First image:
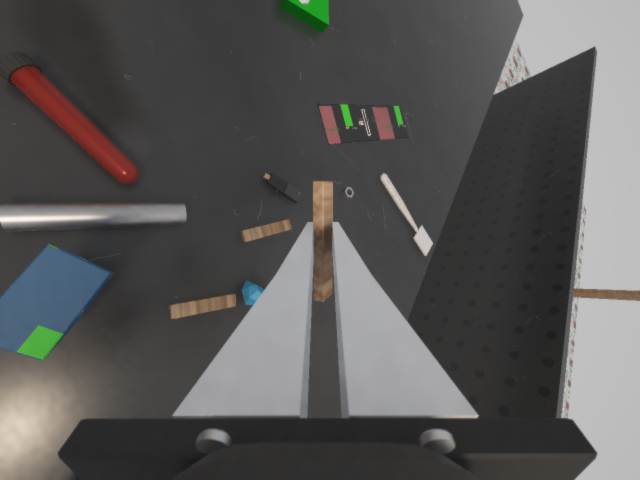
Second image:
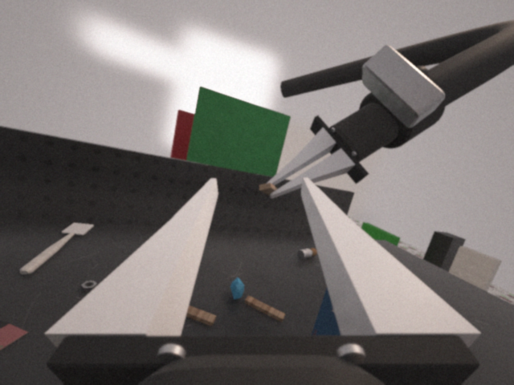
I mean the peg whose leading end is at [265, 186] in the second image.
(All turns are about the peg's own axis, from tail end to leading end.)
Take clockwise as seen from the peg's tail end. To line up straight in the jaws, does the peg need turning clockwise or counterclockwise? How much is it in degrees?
Clockwise, 23 deg

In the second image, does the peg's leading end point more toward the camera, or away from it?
Toward
